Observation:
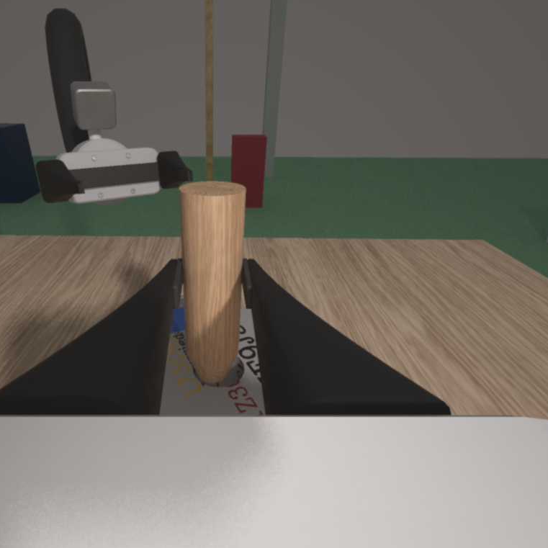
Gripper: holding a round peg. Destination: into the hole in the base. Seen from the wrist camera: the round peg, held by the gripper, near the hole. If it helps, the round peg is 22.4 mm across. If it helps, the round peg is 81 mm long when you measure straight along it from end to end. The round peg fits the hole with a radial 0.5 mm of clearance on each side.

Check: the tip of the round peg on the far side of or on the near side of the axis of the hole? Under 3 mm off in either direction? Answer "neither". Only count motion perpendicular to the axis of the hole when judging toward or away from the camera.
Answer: Near side
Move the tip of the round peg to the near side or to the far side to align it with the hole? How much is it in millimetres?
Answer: Far side, 4 mm
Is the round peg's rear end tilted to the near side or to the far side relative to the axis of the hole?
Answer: Far side
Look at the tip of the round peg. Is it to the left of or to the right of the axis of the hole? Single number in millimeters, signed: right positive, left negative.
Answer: -3
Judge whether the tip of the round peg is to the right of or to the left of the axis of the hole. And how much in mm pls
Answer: Left, 3 mm
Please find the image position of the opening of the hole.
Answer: (218, 367)
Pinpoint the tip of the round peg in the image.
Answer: (212, 373)
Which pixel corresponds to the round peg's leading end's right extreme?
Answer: (226, 373)
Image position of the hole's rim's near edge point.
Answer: (218, 387)
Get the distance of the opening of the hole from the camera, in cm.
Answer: 16.3 cm
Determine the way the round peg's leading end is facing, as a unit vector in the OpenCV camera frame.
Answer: [0.00, 0.90, 0.45]
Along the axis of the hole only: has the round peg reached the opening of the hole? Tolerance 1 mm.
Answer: Yes
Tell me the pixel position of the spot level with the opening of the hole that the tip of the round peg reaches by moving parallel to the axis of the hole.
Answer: (212, 373)
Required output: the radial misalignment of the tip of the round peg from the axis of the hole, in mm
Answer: 5 mm
